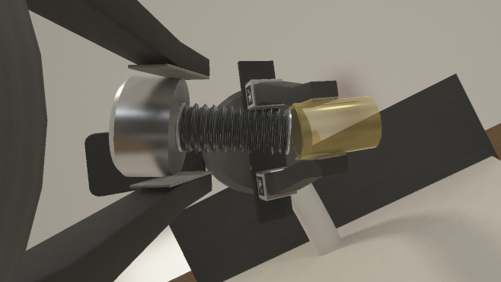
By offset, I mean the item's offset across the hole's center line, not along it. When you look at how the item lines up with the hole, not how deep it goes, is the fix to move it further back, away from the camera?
No

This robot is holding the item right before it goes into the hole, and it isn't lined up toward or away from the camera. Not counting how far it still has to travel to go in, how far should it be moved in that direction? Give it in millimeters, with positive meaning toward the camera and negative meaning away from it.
+4 mm

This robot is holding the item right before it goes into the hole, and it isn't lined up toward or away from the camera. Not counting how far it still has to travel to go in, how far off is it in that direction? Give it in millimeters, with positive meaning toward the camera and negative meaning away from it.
-4 mm

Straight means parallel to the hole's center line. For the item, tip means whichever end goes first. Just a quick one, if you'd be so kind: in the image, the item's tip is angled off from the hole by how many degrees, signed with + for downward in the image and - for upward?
+10°

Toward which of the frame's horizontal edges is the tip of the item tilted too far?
Toward the bottom edge

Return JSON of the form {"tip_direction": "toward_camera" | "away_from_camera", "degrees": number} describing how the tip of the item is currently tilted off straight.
{"tip_direction": "toward_camera", "degrees": 5}
